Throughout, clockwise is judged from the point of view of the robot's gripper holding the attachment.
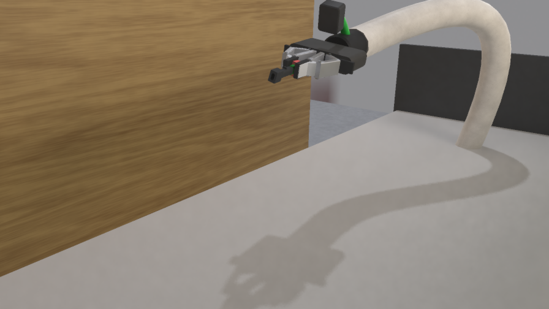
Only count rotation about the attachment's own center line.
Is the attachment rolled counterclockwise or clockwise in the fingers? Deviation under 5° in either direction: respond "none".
Counterclockwise
